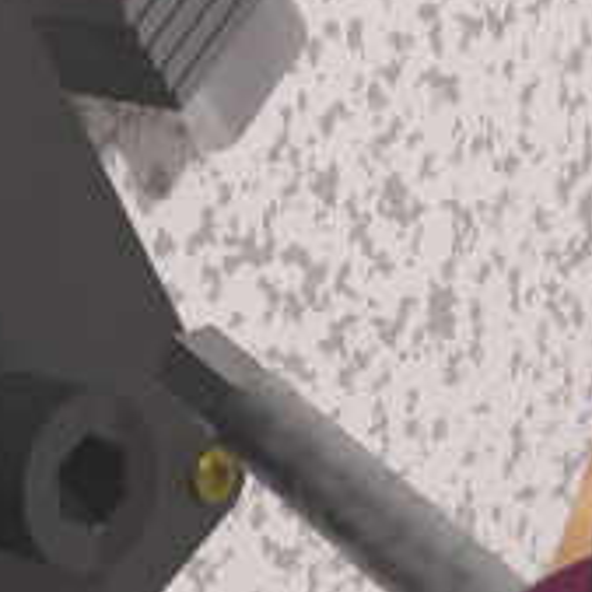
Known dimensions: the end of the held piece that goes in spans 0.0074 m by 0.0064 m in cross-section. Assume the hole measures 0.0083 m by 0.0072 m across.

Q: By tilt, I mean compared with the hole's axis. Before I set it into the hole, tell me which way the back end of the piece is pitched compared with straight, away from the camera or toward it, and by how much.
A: Toward the camera by 12°
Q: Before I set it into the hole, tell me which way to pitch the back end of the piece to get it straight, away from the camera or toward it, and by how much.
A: Away from the camera by 12°
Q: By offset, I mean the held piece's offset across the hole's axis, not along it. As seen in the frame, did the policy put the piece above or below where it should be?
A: Above
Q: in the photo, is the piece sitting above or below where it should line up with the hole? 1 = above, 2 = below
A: 1
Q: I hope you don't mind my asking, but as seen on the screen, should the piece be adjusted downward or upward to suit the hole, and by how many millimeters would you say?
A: Downward, 11.6 mm
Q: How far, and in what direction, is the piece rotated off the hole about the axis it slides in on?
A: 20 degrees clockwise
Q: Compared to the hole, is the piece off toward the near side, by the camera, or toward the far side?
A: Toward the far side, 2.2 mm.
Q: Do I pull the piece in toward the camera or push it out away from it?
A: Pull it in toward the camera, 2.2 mm.
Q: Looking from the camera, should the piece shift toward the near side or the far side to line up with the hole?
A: Near side
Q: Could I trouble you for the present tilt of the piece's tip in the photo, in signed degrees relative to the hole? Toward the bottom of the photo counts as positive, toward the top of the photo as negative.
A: -18°
